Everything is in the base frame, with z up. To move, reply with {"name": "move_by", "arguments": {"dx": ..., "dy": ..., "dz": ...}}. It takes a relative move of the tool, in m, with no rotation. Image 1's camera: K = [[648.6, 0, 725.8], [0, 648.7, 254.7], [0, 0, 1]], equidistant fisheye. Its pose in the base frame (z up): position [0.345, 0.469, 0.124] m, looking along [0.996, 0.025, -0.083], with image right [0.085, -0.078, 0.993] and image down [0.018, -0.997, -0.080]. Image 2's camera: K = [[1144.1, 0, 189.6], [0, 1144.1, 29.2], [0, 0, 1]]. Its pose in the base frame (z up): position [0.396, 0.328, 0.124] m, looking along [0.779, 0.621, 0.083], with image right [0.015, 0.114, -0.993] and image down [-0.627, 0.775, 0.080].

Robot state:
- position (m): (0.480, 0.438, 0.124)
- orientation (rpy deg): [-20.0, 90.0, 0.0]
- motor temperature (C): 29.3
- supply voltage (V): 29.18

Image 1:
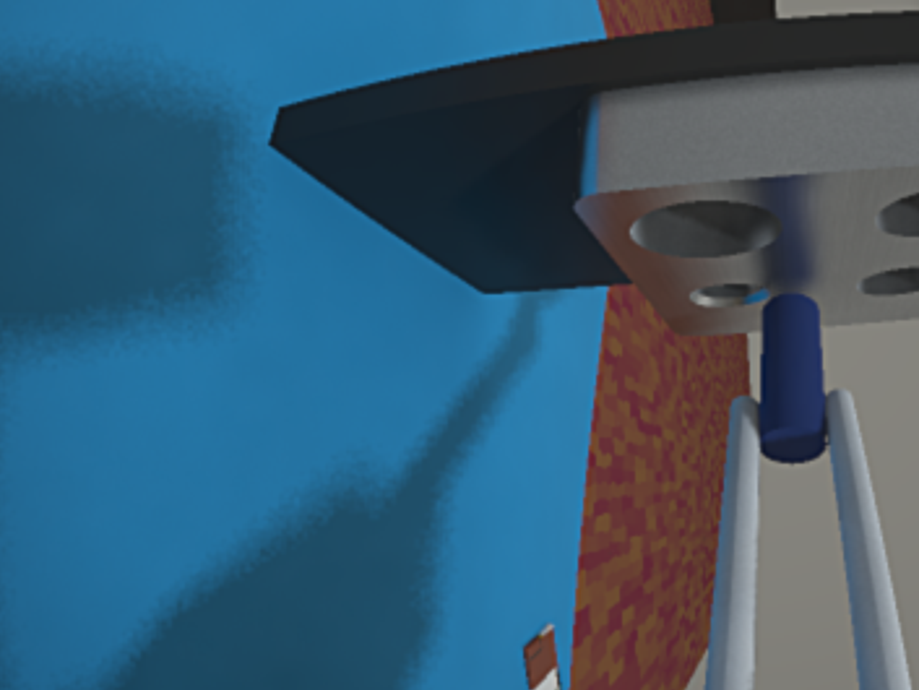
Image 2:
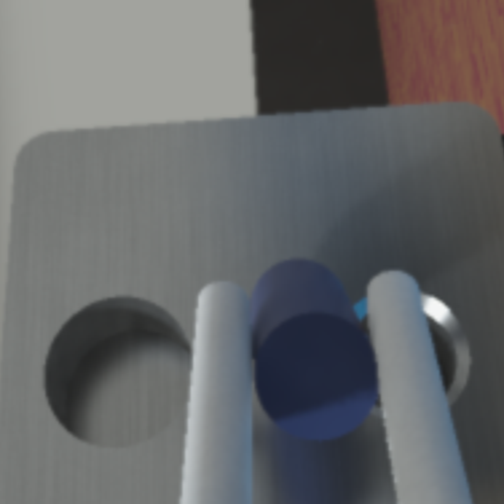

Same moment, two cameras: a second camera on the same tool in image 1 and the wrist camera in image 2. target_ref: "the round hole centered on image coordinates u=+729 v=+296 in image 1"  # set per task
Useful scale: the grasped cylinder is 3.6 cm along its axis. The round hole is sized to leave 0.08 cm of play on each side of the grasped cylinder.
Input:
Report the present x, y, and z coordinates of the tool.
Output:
(0.480, 0.438, 0.124)
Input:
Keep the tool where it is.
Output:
{"name": "move_by", "arguments": {"dx": 0.000, "dy": 0.000, "dz": 0.000}}
